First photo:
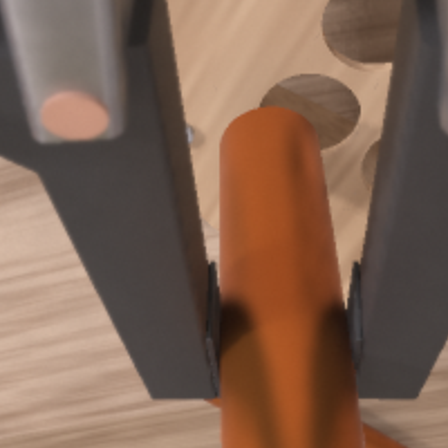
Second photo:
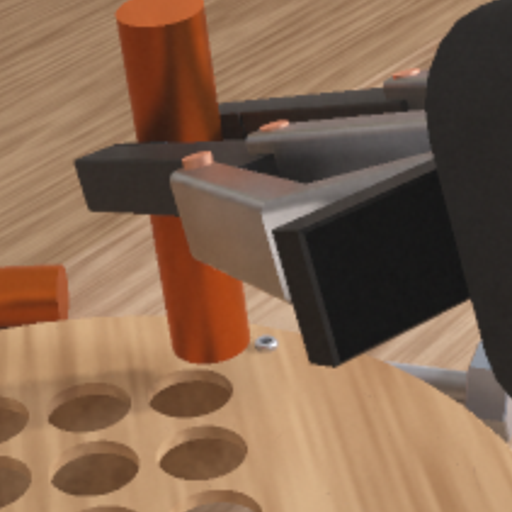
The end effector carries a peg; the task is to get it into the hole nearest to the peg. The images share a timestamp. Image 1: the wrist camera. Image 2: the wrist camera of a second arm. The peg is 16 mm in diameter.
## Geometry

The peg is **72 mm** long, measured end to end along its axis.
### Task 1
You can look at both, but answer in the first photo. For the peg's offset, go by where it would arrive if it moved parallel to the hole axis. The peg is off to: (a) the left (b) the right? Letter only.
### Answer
a
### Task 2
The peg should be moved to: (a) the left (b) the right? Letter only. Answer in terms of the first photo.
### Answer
b
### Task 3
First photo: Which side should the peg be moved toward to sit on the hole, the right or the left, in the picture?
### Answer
right
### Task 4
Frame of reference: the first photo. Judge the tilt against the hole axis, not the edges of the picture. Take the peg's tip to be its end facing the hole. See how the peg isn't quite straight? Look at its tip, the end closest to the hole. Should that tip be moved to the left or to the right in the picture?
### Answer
Right
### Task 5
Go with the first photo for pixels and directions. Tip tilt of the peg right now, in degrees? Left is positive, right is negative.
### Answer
+3.1°
